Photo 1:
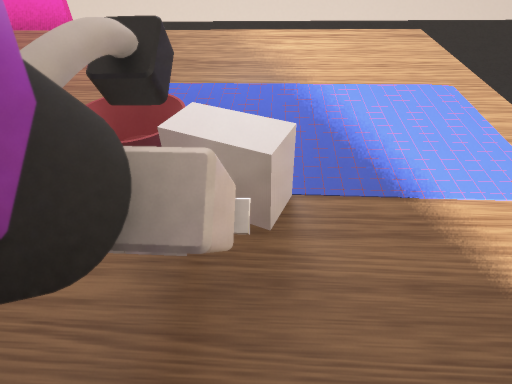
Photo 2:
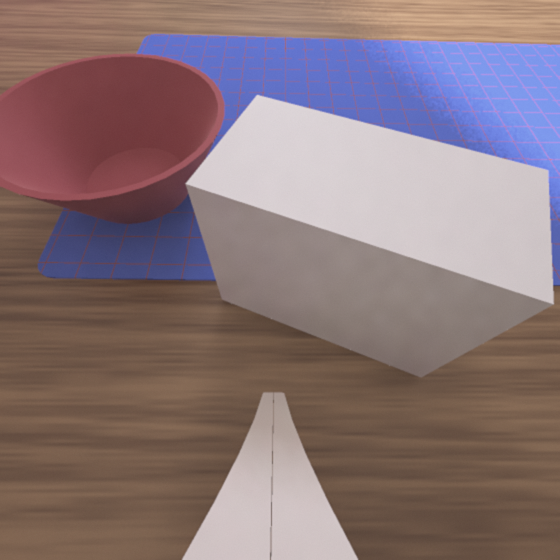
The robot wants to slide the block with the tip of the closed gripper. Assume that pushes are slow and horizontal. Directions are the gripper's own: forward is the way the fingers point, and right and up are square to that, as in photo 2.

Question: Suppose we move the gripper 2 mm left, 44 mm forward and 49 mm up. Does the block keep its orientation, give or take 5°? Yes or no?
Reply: No

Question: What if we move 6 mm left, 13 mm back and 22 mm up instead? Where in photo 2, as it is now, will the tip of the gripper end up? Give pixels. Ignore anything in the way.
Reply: [256, 364]
